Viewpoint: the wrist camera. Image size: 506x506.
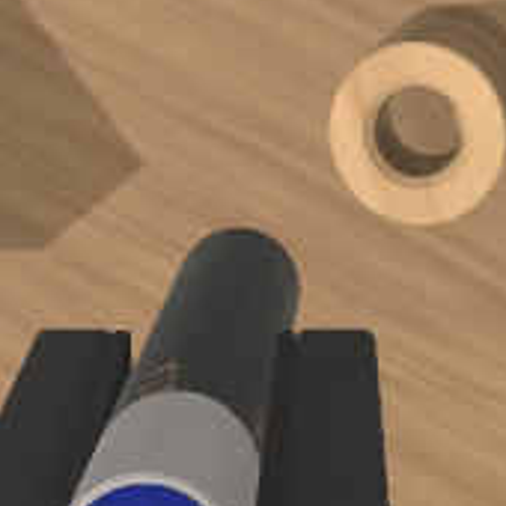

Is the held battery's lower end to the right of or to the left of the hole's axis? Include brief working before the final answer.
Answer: Tip at (238, 288), hole at (416, 133)
Gap along the axis ≈ 60.4 mm
Pushed straight in, it lands at (373, 124)
Its miss has a component of 43.5 px to the left
Scale that way ≈ 7.91 px/mm
Offset = 43.5 / 7.91 = 5.5 mm
=> Left
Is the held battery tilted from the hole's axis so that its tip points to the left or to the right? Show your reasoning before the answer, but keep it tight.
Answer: Tip at (238, 288)
30 mm back along its center line: (183, 453)
If it were straight, that would be at (109, 446)
The difference has a component of 72.4 px to the right
At about 14.89 px/mm, that's 72.4 / 14.89 = 4.9 mm
Its back end leans asin(4.9 / 30) = 9° that way, so its tip points to the left
=> Left
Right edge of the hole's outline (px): (462, 135)
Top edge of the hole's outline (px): (416, 87)
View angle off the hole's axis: 16°
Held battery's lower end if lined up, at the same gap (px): (301, 303)
